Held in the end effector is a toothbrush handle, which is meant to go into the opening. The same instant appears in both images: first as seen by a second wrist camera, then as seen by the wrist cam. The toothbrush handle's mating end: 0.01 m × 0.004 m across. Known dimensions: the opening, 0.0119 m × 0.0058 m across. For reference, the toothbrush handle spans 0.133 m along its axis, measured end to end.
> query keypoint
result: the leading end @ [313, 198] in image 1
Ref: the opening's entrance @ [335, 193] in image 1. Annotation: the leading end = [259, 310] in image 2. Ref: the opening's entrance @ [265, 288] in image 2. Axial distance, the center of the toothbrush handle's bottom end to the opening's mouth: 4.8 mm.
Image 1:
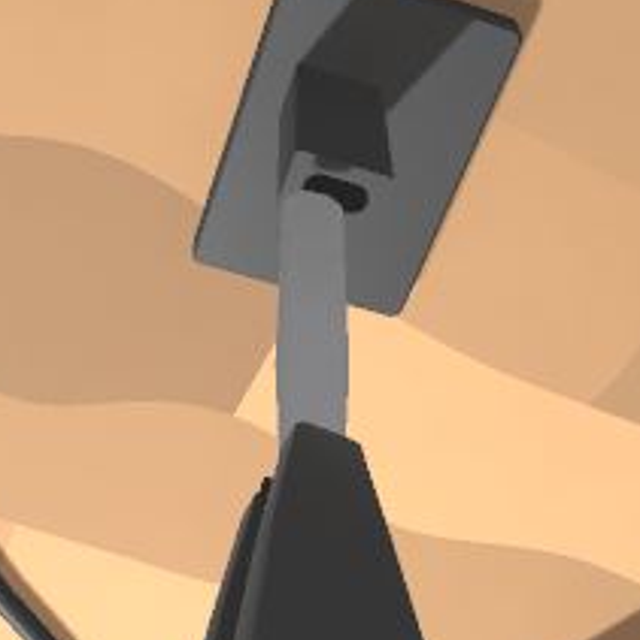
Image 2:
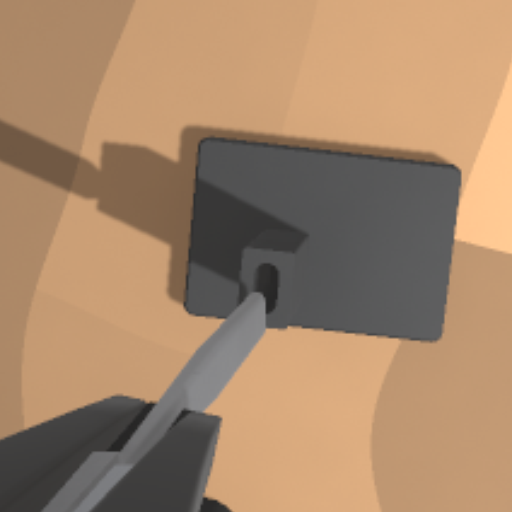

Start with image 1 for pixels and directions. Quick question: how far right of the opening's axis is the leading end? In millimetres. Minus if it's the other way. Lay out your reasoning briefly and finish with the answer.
Leading end at [313, 198], opening at [335, 193]
Gap along the axis ≈ 4.8 mm
Pushed straight in, it lands at [312, 186]
Its miss has a component of 22.3 px left
Scale that way ≈ 5.8 px/mm
Offset = 22.3 / 5.8 = 3.8 mm
Answer: -3.8
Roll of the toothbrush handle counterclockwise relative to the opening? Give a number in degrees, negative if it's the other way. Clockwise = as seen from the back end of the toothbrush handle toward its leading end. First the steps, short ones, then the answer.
Across its leading end, its midline runs from [295, 195] to [330, 201]
Matched to the opening, that would run from [296, 193] to [329, 204]
So it's rolled about 8° counterclockwise
Answer: 8
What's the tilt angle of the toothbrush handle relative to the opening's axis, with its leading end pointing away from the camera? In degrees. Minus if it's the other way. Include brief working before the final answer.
Leading end at [313, 198]
50 mm back along its center line: [312, 353]
If it were straight, that would be at [316, 368]
The difference has a component of 14.0 px closer to the camera
At about 6.02 px/mm, that's 14.0 / 6.02 = 2.3 mm
Its back end leans asin(2.3 / 50) = 3° that way, so its leading end points farther from the camera
Answer: 3
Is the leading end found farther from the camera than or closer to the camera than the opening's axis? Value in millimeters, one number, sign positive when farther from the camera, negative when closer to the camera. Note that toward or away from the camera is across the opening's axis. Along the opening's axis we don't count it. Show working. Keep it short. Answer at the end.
Leading end at [313, 198], opening at [335, 193]
Gap along the axis ≈ 4.8 mm
Pushed straight in, it lands at [312, 186]
Its miss has a component of 8.8 px closer to the camera
Scale that way ≈ 5.16 px/mm
Offset = 8.8 / 5.16 = 1.7 mm
Answer: -1.7
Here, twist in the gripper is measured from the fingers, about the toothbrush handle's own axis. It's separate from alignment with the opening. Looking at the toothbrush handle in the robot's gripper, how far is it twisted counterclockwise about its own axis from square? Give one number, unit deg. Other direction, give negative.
14
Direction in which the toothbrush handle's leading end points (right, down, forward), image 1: [0.01, -0.50, 0.86]
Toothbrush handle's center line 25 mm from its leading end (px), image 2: [238, 336]
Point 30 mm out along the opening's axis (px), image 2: [246, 313]
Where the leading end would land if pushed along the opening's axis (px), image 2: [262, 306]
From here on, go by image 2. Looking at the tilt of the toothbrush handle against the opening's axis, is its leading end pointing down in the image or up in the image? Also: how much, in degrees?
1 deg up
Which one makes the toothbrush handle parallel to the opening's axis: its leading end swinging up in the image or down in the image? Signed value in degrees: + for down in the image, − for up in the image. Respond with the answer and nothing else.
1
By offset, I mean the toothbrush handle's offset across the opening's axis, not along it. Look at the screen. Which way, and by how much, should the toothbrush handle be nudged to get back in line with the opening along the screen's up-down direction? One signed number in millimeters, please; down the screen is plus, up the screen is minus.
-4.1 mm
